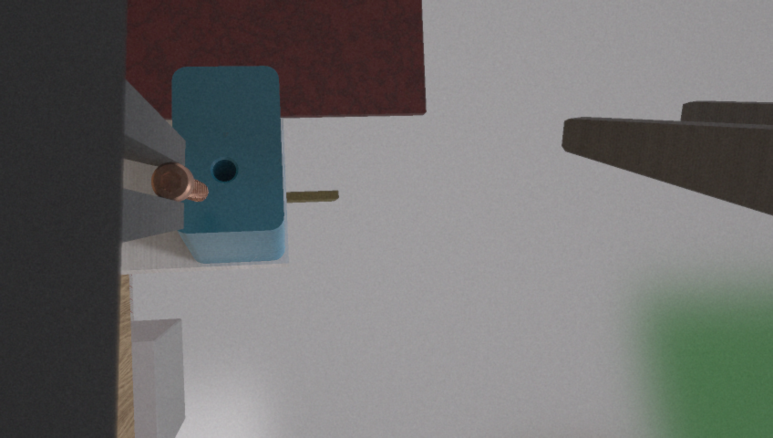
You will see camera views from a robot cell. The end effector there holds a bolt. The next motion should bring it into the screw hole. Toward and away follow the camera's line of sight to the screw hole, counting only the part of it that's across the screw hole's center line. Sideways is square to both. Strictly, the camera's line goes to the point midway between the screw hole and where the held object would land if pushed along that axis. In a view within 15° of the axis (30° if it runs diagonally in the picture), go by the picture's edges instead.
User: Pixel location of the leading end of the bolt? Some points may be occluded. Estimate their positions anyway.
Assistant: [198, 191]
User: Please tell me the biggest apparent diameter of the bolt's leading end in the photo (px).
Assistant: 20 px
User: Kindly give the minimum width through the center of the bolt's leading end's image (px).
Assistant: 19 px
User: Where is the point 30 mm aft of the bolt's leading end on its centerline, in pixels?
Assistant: [176, 183]
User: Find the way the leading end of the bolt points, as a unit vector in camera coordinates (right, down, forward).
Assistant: [-0.09, 0.02, 1.00]
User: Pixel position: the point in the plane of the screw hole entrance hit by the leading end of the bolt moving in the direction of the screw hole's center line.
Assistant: [204, 206]
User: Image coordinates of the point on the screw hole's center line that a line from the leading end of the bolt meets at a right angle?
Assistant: [220, 153]
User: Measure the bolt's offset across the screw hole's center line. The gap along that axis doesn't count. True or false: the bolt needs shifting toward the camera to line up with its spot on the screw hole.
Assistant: False
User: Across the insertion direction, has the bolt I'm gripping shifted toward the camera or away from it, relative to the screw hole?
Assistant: It has shifted toward the camera.
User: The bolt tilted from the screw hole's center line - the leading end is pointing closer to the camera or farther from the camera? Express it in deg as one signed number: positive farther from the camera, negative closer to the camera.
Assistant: +12
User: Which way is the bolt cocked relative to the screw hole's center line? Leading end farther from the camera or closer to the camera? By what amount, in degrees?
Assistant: farther, 12 deg
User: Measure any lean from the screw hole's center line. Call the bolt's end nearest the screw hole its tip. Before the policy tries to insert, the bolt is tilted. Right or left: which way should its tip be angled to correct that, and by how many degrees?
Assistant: Left, 6 degrees
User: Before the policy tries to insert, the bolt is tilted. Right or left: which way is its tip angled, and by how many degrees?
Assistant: Right, 6 degrees
